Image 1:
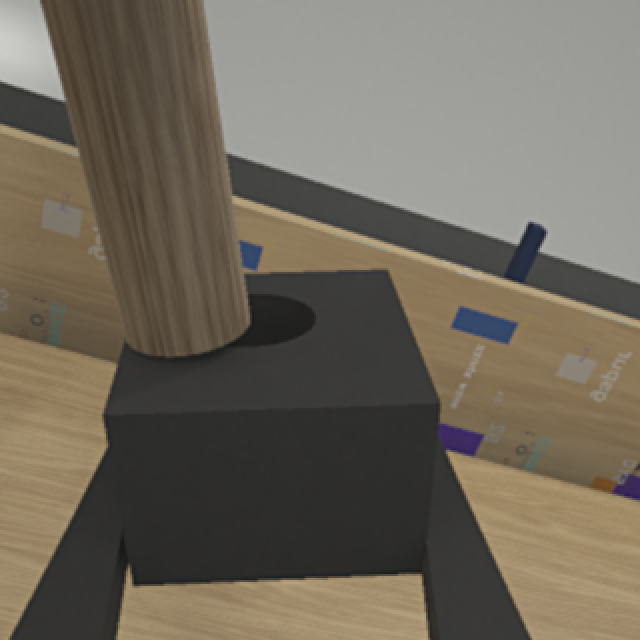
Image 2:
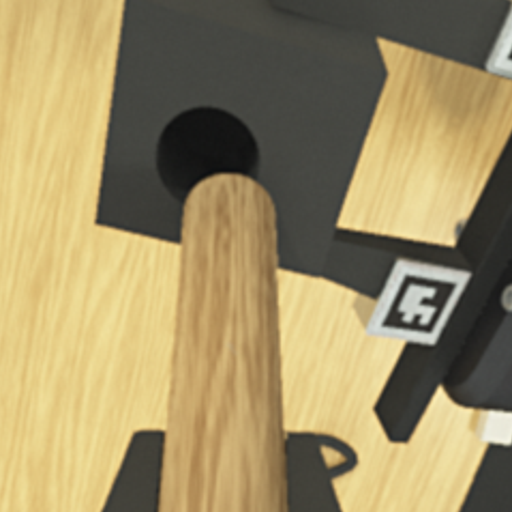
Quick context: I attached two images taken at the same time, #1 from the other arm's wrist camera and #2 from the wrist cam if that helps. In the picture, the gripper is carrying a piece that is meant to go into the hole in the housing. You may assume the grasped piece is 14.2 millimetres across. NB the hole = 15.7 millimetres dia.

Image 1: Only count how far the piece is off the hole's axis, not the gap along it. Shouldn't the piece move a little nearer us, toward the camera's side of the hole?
No

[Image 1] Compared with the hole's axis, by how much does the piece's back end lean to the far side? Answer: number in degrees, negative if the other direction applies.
-1

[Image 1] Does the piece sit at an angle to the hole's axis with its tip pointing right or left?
Right

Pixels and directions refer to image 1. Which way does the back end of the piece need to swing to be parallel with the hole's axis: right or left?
Right

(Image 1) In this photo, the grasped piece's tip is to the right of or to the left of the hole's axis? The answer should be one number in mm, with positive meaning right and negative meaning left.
-7
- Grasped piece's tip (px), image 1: [188, 326]
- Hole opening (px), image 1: [250, 318]
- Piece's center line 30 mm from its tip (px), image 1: [127, 23]
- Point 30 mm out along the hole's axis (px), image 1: [236, 30]
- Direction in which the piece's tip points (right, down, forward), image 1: [0.10, 0.79, 0.61]
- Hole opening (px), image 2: [208, 161]
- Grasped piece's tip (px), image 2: [229, 217]
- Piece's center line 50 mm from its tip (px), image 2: [224, 447]
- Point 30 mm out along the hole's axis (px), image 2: [198, 259]
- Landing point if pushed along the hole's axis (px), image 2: [229, 212]
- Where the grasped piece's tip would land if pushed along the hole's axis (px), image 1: [189, 338]
